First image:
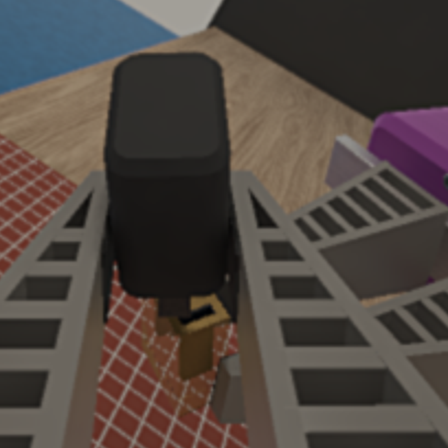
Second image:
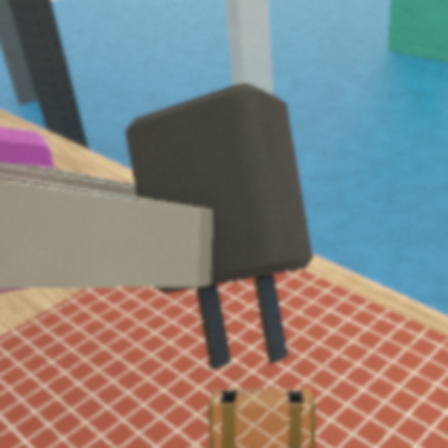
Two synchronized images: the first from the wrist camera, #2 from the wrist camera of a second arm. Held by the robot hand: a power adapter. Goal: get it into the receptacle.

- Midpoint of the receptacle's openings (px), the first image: (183, 293)
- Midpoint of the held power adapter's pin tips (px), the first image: (174, 285)
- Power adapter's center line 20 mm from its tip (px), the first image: (172, 221)
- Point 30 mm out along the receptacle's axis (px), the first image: (183, 175)
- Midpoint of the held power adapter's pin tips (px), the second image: (249, 364)
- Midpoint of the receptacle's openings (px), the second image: (262, 396)
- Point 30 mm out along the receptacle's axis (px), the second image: (262, 238)
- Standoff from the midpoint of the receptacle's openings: 5.6 mm
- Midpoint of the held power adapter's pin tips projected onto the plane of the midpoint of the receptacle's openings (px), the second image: (249, 391)
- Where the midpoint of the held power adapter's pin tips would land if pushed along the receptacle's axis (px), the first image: (174, 306)

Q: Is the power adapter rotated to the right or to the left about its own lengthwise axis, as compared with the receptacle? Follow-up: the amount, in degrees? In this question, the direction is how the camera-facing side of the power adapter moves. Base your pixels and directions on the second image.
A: Left, 25°

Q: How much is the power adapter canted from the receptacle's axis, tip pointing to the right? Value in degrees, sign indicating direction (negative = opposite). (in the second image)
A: 10

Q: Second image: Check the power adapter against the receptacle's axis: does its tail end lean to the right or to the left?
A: Left

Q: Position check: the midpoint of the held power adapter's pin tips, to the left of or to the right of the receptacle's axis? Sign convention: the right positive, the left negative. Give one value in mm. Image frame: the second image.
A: -2.4

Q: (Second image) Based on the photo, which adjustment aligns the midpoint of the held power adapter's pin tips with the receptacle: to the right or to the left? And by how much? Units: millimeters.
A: Right, 2.4 mm

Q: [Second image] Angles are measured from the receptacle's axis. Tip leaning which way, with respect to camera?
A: Toward the camera.

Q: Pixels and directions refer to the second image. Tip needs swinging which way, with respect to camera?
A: Away from the camera.

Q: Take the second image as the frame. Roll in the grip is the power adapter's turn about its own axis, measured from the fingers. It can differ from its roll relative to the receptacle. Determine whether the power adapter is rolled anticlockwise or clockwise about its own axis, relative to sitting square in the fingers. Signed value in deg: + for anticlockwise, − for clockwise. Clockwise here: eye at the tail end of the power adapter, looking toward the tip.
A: 0

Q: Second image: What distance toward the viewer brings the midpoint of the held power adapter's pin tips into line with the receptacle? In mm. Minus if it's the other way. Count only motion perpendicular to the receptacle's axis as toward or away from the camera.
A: 3.2

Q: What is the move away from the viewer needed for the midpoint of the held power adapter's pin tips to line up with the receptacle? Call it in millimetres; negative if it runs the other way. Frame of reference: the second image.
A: -3.2
